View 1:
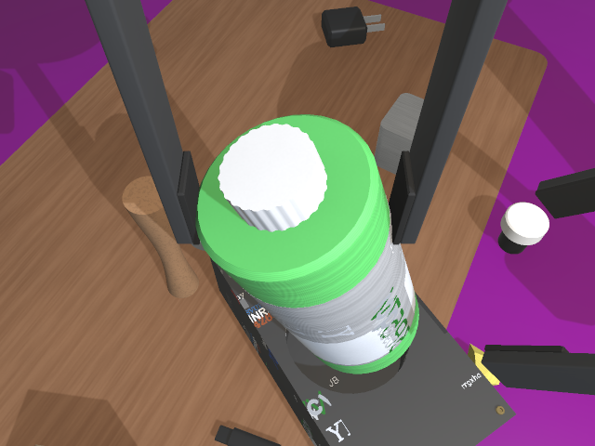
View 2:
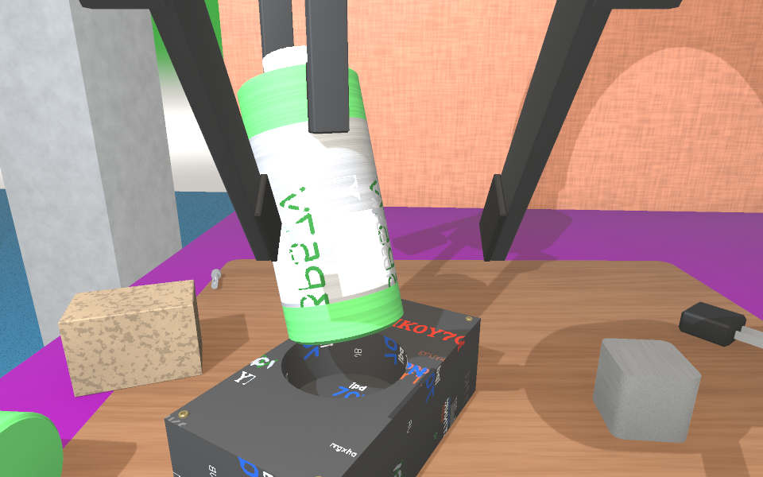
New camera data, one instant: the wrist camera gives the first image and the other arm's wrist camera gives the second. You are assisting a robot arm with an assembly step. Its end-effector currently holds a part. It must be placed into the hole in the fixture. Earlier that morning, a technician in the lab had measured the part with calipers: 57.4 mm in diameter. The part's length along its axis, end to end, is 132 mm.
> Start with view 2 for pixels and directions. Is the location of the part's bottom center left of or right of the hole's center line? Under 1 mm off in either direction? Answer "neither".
Right
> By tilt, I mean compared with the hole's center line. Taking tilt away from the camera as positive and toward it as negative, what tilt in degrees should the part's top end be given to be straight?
-15°
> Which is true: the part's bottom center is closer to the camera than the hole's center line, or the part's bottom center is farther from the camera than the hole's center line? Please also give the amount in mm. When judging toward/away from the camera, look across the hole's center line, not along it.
4 mm closer
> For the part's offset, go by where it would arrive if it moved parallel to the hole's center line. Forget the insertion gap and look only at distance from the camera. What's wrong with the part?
Too close to the camera.
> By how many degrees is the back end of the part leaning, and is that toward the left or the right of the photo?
10°, toward the left.
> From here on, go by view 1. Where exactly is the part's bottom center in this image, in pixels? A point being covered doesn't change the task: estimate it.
(359, 315)
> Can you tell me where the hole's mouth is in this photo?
(347, 330)
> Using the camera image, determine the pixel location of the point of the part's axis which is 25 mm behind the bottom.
(348, 297)
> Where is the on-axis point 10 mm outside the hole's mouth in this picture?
(349, 323)
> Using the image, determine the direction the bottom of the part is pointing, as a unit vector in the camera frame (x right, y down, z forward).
[0.30, 0.45, 0.84]
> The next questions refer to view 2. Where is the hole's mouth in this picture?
(345, 359)
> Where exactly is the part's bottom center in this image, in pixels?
(347, 326)
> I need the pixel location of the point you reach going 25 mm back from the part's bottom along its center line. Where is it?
(337, 277)
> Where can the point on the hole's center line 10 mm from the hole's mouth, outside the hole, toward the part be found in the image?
(344, 342)
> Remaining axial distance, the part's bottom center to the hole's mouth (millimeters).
21 mm
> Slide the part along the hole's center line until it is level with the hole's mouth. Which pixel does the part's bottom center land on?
(348, 363)
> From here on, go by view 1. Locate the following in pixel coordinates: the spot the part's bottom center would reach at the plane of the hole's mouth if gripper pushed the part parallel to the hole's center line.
(355, 330)
